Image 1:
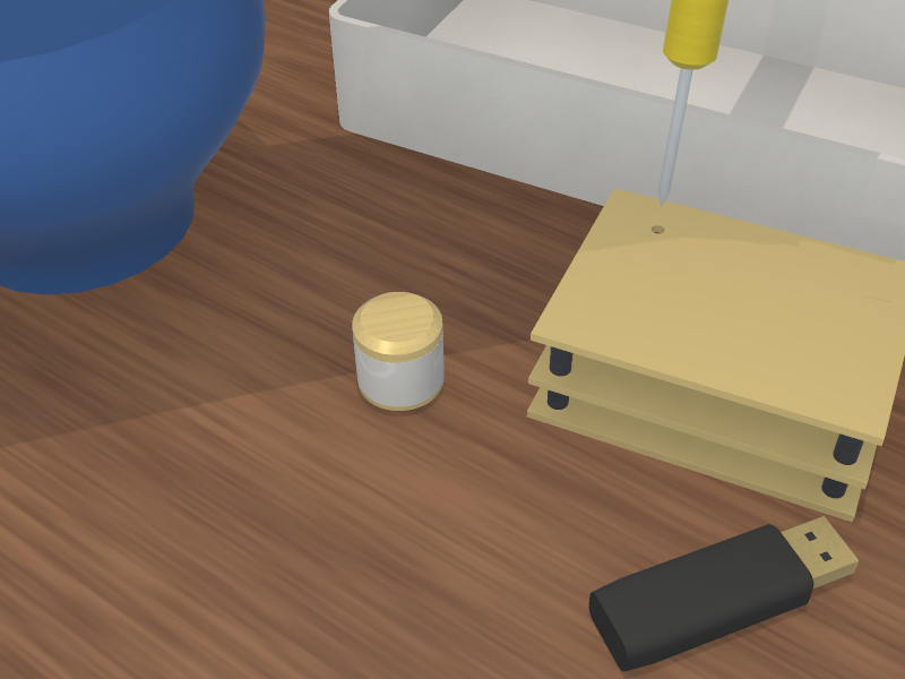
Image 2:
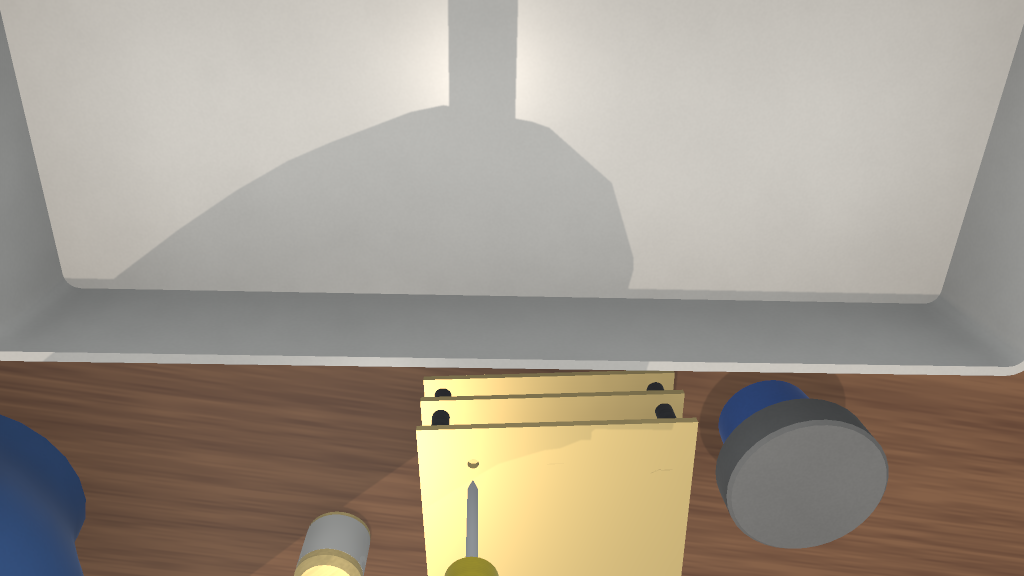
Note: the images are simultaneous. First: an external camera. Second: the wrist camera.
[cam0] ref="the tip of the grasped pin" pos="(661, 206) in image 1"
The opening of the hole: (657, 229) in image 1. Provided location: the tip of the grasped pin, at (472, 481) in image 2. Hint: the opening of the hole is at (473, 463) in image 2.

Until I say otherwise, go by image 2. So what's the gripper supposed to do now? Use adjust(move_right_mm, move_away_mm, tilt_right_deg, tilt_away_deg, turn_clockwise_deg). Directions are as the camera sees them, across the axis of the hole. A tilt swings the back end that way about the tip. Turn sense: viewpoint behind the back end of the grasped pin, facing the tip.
adjust(0.0, 0.0, 0, 8, 0)
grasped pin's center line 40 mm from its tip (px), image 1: (691, 43)
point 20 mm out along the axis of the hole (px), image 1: (667, 160)
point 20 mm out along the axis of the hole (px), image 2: (472, 516)
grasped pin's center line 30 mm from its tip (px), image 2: (471, 556)
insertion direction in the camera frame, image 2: [-0.02, -0.40, 0.92]
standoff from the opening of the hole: 7.0 mm
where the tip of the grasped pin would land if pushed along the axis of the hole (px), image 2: (473, 463)
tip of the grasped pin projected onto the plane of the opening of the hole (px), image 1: (657, 229)
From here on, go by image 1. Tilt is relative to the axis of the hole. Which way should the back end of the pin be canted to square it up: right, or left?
It should be canted left.
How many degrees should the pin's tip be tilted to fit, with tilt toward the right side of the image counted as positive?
2°
